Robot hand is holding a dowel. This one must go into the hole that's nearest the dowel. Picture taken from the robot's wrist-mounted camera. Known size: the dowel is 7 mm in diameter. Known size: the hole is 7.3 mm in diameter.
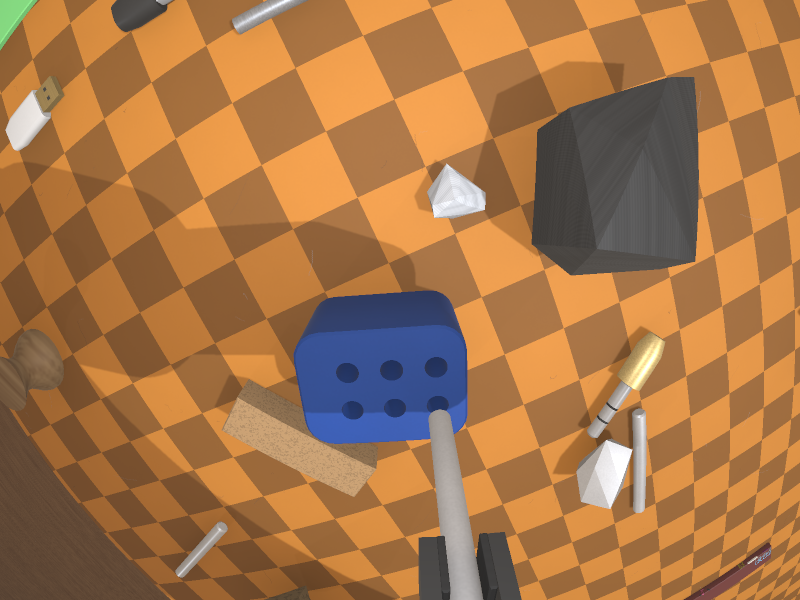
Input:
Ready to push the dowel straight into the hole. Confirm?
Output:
Yes. It's lined up and straight, so push it straight in.
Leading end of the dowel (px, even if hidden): (439, 417)
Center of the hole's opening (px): (437, 405)
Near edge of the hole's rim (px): (436, 395)
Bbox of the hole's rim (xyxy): [426, 395, 448, 414]
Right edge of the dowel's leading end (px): (447, 416)
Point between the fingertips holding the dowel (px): (459, 555)
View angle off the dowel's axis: 34 deg
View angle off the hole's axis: 32 deg
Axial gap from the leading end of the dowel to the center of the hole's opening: 7.3 mm
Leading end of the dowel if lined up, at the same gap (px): (439, 417)
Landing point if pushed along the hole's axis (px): (437, 405)
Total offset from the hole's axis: 0.1 mm
